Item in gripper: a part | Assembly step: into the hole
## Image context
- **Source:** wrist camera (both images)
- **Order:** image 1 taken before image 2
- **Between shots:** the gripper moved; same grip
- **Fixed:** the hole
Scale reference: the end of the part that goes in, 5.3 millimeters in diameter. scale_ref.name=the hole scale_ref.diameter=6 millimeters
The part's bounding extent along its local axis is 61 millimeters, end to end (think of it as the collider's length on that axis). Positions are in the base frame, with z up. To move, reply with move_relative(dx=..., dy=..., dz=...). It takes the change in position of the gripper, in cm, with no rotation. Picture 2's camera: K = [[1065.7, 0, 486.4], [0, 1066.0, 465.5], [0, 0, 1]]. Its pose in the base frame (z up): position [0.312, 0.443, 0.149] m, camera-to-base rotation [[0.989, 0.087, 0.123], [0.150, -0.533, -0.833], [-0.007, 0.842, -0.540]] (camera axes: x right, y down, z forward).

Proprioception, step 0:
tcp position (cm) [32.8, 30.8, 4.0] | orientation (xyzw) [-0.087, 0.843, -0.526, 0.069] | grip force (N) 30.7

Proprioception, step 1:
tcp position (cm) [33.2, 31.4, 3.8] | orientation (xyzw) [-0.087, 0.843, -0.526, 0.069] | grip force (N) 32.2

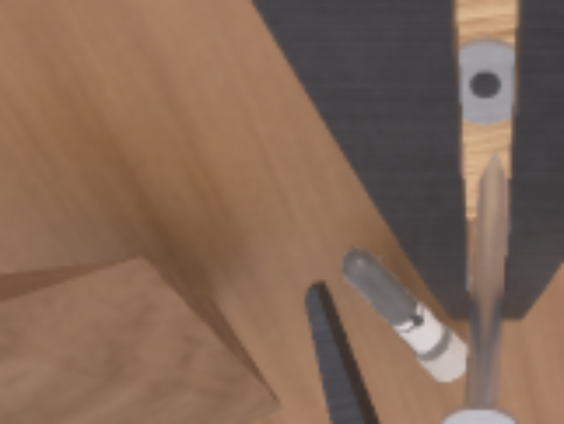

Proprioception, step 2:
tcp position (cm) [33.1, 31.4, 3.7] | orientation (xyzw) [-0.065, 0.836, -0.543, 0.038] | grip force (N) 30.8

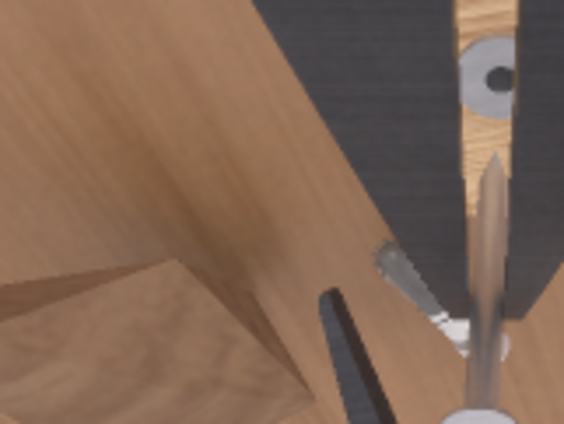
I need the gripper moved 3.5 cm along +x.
move_relative(dx=3.5, dy=0.0, dz=0.0)

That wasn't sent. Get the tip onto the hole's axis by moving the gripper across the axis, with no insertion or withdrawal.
move_relative(dx=0.1, dy=-0.1, dz=0.0)

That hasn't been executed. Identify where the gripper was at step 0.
[32.8, 30.8, 4.0]
